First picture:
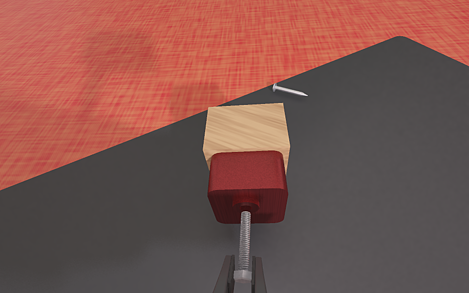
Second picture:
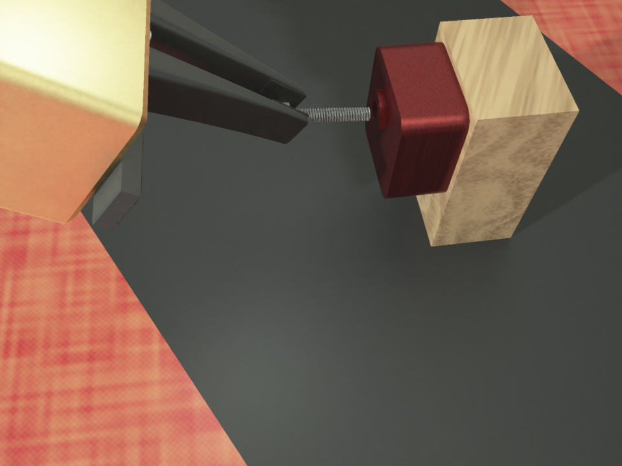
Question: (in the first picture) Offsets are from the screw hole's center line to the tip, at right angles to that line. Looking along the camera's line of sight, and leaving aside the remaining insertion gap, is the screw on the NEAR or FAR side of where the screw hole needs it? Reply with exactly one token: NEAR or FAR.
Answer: FAR
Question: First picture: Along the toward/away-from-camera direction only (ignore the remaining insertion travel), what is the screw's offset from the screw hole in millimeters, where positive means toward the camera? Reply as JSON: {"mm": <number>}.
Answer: {"mm": -2}
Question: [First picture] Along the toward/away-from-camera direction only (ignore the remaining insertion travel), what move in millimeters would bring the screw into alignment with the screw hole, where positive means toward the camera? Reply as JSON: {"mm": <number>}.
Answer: {"mm": 2}
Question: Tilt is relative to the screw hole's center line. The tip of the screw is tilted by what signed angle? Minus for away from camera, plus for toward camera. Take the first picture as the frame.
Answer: -2°
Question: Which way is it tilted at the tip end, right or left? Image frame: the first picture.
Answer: right
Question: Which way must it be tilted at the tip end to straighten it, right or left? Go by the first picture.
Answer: left
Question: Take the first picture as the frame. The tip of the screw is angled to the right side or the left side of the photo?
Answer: It is angled to the right side.
